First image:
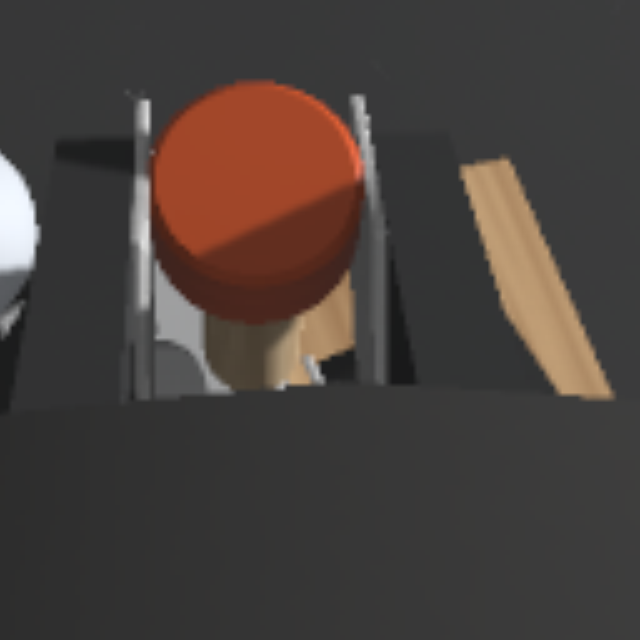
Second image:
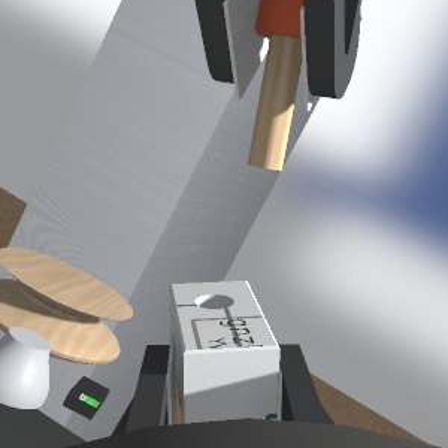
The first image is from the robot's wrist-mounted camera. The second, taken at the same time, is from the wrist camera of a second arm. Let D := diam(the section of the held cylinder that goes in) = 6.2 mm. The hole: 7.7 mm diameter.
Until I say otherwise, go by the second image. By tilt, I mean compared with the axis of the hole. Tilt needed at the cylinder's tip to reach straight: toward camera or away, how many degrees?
Away, 9°
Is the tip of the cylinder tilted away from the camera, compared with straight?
No
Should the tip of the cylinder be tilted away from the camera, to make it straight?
Yes
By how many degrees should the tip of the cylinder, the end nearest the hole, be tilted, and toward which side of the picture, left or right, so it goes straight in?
9° to the right
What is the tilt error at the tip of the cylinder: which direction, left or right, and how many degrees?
Left, 9°
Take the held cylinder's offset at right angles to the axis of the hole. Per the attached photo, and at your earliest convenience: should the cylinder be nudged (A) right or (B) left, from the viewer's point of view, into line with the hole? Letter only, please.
B
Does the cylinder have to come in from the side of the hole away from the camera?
No
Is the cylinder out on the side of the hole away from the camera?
No
